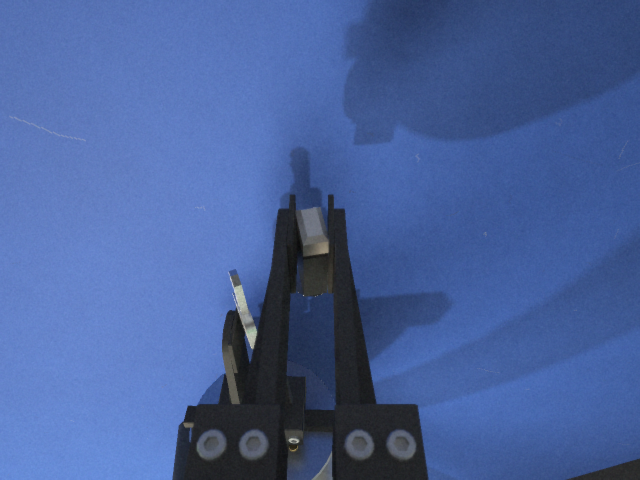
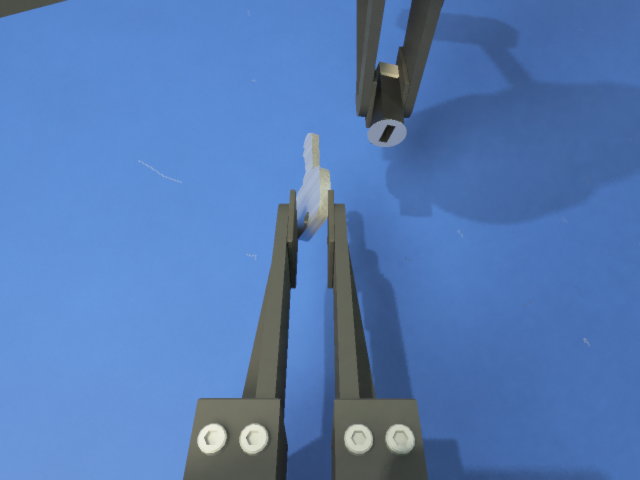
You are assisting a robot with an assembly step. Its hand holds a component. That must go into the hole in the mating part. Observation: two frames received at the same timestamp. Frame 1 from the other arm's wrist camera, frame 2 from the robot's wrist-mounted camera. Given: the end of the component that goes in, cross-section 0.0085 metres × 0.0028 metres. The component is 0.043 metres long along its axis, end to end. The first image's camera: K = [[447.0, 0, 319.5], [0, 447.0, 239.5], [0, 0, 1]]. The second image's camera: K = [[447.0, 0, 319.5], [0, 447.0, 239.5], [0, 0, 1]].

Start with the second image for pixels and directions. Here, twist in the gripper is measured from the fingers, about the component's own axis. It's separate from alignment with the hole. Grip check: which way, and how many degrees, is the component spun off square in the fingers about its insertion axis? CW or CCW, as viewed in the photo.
CW 25°
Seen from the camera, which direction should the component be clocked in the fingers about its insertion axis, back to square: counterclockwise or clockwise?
counterclockwise
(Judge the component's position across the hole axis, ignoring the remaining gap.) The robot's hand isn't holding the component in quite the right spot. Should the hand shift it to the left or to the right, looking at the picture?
It should shift it to the right.
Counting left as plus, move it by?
-28 mm
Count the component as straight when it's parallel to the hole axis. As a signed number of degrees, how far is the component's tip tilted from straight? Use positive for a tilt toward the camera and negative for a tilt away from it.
-4°
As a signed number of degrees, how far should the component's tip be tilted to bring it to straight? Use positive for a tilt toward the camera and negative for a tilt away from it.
+4°
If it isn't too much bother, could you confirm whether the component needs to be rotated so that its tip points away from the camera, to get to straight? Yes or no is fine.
No
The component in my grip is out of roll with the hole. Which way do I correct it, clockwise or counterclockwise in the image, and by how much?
Counterclockwise, by 12°.
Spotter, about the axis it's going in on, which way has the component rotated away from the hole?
Clockwise
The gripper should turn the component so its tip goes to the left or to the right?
So the tip goes to the right.
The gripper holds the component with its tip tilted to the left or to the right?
The tip is tilted to the left.
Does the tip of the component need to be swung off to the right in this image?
Yes.
